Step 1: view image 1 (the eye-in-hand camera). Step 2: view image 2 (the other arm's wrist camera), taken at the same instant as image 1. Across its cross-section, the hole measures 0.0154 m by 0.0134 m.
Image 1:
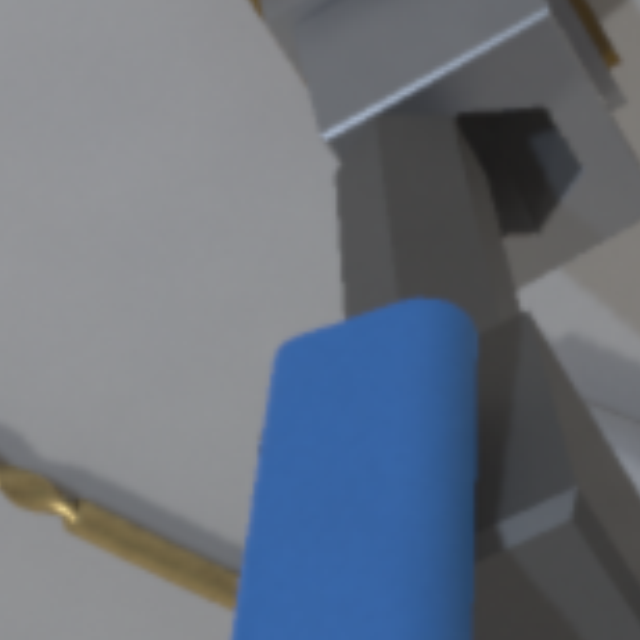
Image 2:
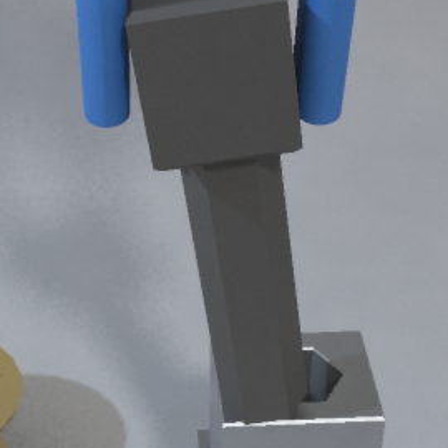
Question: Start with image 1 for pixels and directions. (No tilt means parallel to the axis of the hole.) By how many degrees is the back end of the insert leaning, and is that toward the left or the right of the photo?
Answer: 3.7°, toward the left.
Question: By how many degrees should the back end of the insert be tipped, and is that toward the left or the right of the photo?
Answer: 3.7°, toward the right.
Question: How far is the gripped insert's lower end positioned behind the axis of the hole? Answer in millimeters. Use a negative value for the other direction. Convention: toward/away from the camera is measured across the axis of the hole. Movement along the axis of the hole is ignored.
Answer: -4.3
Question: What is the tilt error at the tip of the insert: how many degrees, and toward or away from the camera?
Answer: 8.1° away from the camera
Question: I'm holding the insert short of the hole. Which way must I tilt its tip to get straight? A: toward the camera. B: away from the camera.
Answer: A
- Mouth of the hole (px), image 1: (500, 176)
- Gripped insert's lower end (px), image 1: (410, 174)
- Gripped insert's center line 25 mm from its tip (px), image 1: (432, 309)
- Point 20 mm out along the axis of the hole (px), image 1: (554, 300)
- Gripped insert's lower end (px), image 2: (264, 396)
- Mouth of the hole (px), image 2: (294, 374)
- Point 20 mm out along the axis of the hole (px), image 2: (301, 269)
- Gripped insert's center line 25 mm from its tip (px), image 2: (245, 265)
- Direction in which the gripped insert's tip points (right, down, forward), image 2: [0.14, 0.73, 0.67]
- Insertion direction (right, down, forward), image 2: [0.00, 0.77, 0.64]
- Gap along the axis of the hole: 1.1 mm
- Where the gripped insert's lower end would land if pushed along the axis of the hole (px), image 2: (264, 402)
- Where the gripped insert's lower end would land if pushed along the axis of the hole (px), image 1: (408, 168)
